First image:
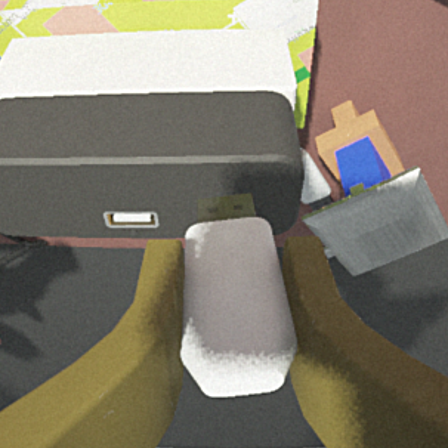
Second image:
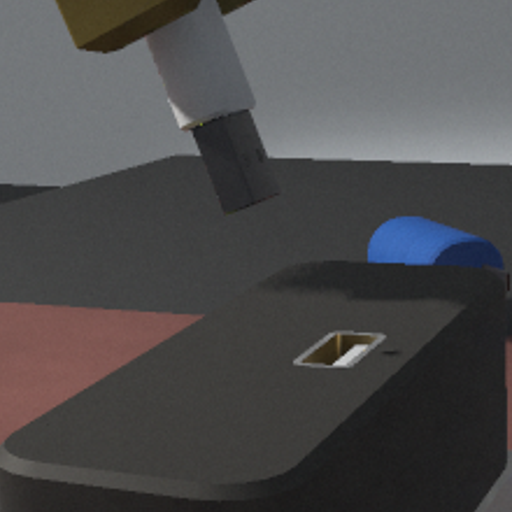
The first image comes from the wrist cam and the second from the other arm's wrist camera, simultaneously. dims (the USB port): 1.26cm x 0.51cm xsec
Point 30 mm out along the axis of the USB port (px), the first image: [119, 321]
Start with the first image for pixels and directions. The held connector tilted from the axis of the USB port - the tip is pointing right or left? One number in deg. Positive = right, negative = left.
1
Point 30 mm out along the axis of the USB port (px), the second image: [332, 80]
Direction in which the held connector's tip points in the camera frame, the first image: [-0.03, -0.35, 0.93]
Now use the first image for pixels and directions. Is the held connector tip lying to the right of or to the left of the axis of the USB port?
Right
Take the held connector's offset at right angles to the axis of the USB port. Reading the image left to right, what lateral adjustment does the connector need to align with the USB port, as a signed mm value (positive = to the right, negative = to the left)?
-22 mm
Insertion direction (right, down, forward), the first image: [-0.01, -0.67, 0.75]
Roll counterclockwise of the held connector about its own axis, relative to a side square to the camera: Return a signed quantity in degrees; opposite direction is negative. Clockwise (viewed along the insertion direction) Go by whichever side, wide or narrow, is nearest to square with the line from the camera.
1
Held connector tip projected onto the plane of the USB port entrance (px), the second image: [257, 289]
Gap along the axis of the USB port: 11 mm
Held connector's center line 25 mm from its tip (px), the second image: [184, 26]
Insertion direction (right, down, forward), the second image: [0.08, 0.97, 0.22]
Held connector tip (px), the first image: [225, 204]
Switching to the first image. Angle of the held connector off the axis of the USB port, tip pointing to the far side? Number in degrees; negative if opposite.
21
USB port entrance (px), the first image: [131, 219]
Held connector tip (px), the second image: [254, 204]
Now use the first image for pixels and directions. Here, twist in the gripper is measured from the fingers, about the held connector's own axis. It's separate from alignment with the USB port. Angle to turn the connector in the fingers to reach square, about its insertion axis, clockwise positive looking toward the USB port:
+6°
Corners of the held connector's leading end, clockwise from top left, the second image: [224, 216], [252, 204], [282, 192], [255, 204]
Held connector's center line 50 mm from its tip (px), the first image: [242, 383]
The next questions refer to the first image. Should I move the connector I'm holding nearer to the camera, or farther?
I should move it farther.
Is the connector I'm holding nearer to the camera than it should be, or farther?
It's nearer than it should be.
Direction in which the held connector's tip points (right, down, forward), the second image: [0.37, 0.93, 0.00]
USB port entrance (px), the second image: [340, 349]
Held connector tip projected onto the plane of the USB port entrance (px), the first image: [224, 166]
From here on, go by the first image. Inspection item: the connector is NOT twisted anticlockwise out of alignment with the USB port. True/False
False
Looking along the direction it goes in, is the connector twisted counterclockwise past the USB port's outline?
Yes.
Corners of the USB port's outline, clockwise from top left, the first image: [106, 213], [153, 213], [155, 225], [109, 225]
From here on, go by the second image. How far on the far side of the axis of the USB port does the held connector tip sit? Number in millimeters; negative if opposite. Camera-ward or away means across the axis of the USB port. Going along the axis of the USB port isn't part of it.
30
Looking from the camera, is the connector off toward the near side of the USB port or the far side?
Far side
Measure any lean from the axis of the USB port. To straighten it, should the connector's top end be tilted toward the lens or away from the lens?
Toward the lens, 9 degrees.
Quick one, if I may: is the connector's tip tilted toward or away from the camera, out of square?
Toward
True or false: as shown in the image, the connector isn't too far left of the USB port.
False
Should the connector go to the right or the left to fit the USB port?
It should go to the right.
